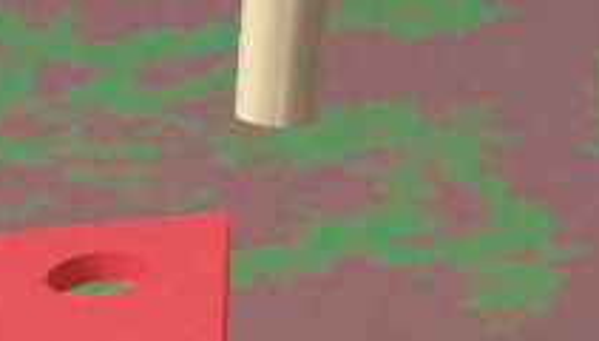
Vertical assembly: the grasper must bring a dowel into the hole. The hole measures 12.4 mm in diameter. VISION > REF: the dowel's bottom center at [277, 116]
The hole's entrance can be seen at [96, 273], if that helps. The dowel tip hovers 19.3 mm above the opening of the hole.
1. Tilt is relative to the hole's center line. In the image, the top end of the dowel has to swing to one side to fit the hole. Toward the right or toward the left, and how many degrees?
Toward the left, 12°
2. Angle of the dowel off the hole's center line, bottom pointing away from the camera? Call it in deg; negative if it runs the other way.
-8
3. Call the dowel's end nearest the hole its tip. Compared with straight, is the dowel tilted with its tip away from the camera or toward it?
It's tilted with its tip toward the camera.
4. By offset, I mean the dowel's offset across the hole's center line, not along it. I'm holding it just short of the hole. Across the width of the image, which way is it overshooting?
To the right.
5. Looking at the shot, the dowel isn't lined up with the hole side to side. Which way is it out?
Right
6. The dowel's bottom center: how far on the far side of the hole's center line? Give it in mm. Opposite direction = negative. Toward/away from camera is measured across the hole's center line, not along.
-6.1
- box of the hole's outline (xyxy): [45, 251, 146, 296]
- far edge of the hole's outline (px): [94, 252]
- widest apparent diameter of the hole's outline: 102 px
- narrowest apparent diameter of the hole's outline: 43 px
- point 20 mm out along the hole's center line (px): [69, 119]
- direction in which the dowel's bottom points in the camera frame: [-0.10, 0.91, 0.41]
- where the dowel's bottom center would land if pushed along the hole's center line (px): [297, 266]
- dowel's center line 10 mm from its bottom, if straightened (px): [266, 35]
